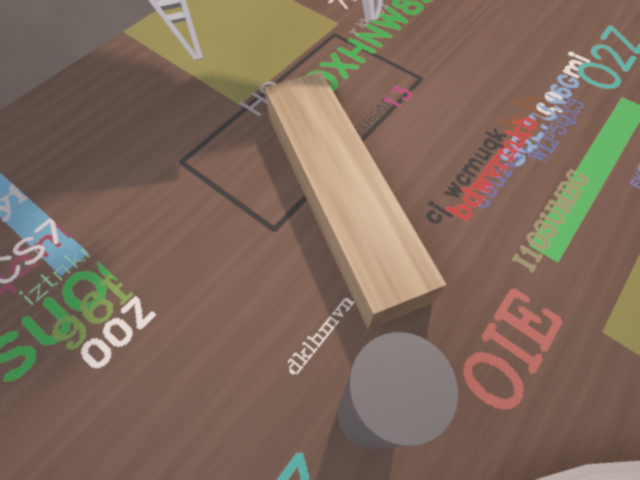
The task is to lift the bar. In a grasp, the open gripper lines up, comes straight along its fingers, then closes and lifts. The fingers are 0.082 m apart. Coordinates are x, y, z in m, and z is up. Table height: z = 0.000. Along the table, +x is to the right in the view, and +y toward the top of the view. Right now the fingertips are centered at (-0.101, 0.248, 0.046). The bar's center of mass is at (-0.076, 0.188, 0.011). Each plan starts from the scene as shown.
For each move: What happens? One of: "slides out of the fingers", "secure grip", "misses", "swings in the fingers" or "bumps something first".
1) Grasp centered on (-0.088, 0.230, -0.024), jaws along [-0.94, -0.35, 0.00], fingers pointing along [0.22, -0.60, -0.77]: bumps something first
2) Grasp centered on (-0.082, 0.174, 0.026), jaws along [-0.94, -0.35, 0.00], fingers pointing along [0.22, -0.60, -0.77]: misses
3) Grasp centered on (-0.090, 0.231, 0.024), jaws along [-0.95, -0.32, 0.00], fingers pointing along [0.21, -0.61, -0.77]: slides out of the fingers
